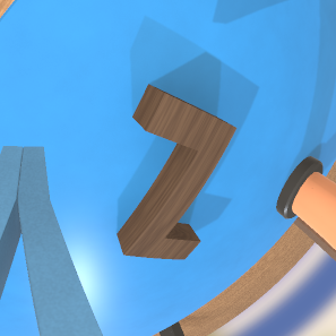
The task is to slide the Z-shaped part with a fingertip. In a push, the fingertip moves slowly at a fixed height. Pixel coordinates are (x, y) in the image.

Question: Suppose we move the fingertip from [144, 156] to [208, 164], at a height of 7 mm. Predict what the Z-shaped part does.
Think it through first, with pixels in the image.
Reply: In the image, it goes mostly right.
The center of mass is at [174, 190]. Projected to the push's height, it's at [170, 185].
The push's line passes above the center of mass.
Pushing right, above the center of mass, turns it clockwise.
Answer: It slides, and turns clockwise by about 30° (seen from above).
